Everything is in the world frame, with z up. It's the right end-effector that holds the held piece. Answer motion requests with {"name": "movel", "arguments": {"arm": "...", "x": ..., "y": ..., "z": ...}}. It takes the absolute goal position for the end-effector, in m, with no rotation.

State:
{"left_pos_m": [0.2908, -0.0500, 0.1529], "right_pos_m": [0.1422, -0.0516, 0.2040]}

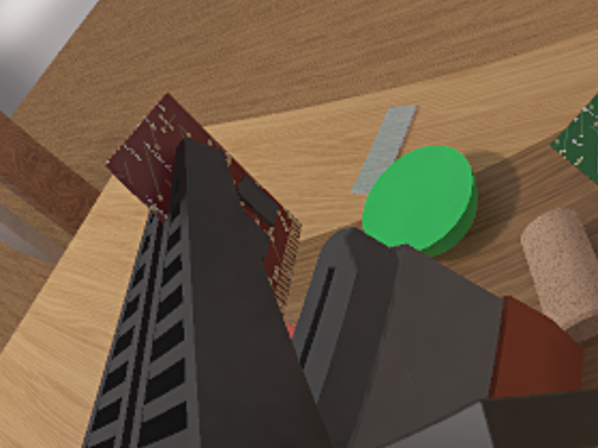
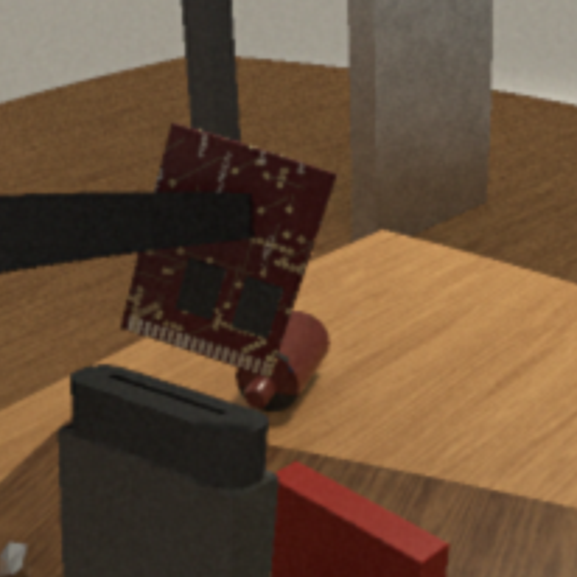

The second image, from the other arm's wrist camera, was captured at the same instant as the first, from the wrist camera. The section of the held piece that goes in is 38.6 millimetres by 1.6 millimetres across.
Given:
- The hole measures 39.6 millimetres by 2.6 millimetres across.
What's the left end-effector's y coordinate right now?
-0.0500 m
